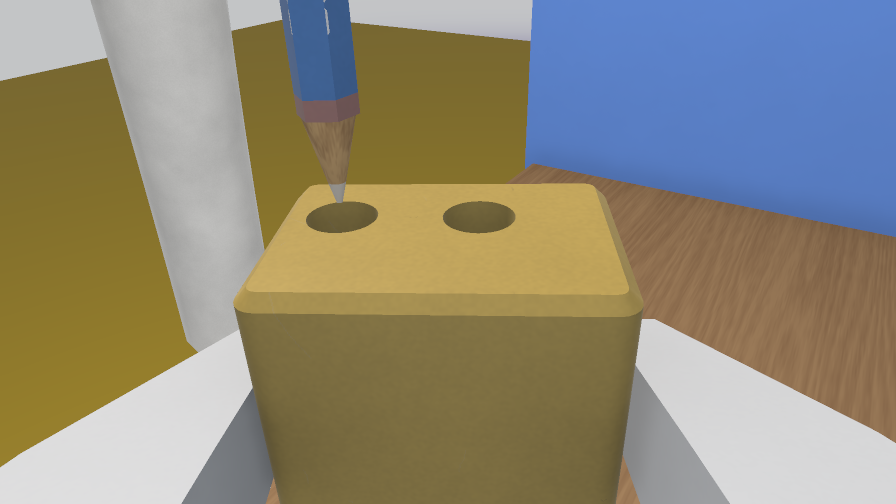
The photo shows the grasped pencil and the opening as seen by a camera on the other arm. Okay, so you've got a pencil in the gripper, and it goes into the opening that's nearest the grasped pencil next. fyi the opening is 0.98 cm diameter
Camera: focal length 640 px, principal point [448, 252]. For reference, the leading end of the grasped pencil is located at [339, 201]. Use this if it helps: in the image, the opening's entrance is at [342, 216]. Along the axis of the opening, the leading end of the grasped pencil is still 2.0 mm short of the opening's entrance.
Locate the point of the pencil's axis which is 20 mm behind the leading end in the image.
[320, 50]

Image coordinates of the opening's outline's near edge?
[344, 232]

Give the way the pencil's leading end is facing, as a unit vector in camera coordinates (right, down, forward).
[0.04, 0.88, 0.48]

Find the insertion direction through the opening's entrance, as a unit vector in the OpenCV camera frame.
[0.03, 0.87, 0.49]

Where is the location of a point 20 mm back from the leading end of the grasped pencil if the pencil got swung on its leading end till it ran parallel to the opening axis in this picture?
[320, 50]

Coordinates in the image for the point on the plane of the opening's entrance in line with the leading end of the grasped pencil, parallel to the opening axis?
[341, 215]

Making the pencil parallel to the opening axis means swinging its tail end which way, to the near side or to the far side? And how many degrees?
near side, 0.3°

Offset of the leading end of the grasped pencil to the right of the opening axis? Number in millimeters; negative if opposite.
0

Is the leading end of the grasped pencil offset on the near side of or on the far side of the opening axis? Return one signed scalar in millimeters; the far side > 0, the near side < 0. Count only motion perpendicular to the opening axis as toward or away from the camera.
0
